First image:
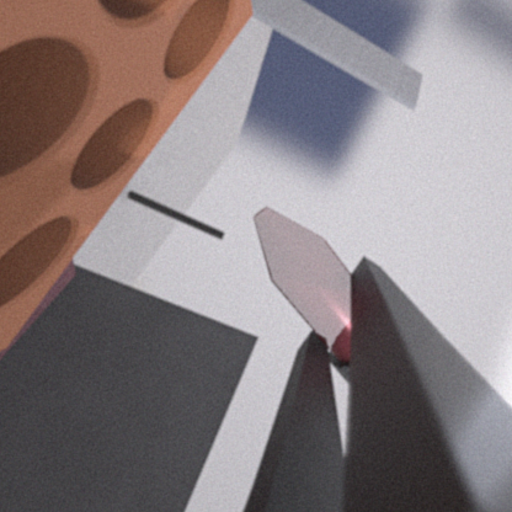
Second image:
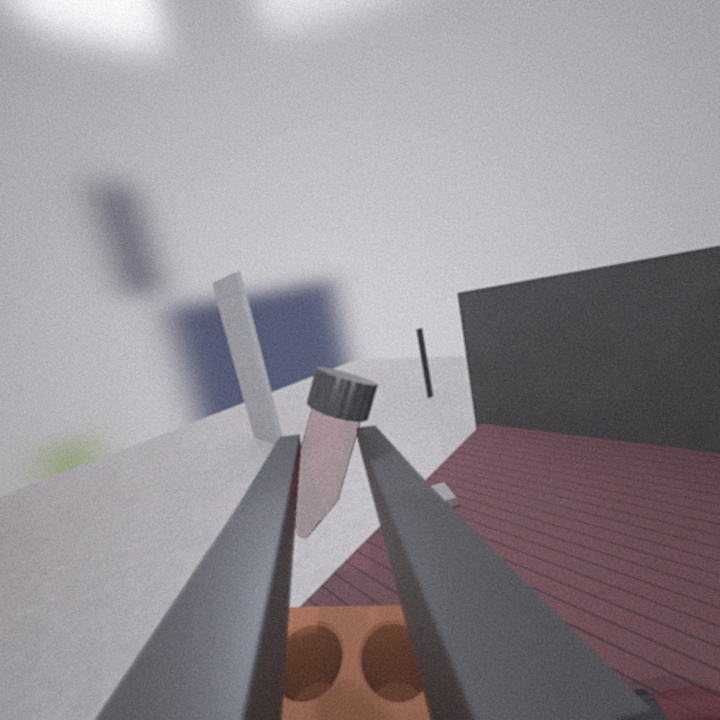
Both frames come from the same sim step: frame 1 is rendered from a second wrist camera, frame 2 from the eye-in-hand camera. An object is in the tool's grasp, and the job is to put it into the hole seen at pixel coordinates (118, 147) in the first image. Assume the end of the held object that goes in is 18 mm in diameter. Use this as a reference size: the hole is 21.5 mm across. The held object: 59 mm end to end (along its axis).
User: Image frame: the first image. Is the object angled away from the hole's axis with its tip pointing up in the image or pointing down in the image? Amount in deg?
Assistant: up, 19°

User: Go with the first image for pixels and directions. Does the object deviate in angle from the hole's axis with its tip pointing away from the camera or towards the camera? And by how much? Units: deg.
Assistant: towards, 10°

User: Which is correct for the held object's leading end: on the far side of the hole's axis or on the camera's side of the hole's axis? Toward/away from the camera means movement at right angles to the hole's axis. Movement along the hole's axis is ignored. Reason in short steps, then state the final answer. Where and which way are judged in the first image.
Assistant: The first image: tip at (260, 211), hole at (118, 147)
The second image: tip at (302, 534), hole at (308, 657)
Let g be the gap along the axis, d the offset away from the first image's camera, and s the offset downward in the first image
s ≈ -4.4 mm
In the first image it looks 33.1 mm out along the axis: 0.94 g + 0.35 d + 0.01 s = 33.1
In the second image it looks 32.3 mm out along the axis: 0.61 g + 0.73 d - 0.31 s = 32.3
Solving: g = 28.3 mm, d = 18.7 mm
Answer: far side
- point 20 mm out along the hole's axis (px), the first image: (210, 203)
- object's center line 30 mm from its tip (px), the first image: (327, 295)
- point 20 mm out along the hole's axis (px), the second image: (301, 603)
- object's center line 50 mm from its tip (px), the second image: (340, 400)
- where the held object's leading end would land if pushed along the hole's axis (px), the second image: (310, 600)
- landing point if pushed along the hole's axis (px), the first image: (158, 147)

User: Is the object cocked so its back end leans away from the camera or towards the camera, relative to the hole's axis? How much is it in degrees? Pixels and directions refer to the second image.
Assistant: away, 2°

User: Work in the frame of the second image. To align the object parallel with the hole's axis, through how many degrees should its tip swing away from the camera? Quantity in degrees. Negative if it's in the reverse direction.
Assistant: 2
